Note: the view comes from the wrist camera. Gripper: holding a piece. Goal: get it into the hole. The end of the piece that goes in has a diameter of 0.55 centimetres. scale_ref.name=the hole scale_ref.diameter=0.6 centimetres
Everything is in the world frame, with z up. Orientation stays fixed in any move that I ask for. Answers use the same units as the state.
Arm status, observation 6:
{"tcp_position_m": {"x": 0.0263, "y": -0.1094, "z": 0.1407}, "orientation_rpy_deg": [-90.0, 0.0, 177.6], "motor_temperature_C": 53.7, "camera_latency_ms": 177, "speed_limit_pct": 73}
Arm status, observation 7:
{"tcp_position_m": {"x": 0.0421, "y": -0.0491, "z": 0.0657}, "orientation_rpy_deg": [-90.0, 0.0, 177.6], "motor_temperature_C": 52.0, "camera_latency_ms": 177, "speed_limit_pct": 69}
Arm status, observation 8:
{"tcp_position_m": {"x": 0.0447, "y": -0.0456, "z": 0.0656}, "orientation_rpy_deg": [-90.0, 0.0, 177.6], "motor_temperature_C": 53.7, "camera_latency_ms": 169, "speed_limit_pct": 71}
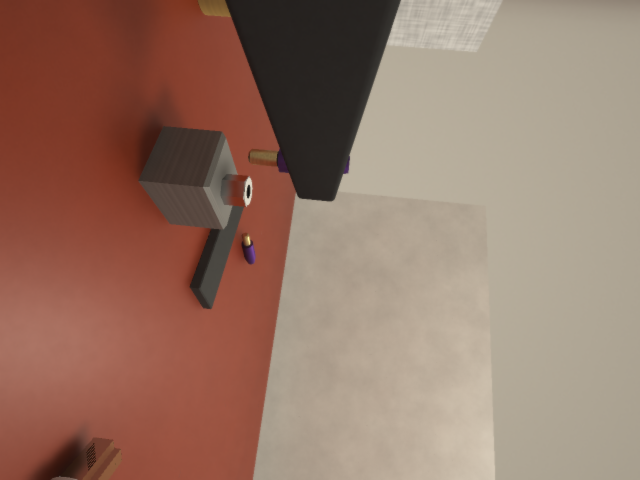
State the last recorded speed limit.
71%
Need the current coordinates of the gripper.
{"x": 0.0447, "y": -0.0456, "z": 0.0656}
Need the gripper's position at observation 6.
{"x": 0.0263, "y": -0.1094, "z": 0.1407}
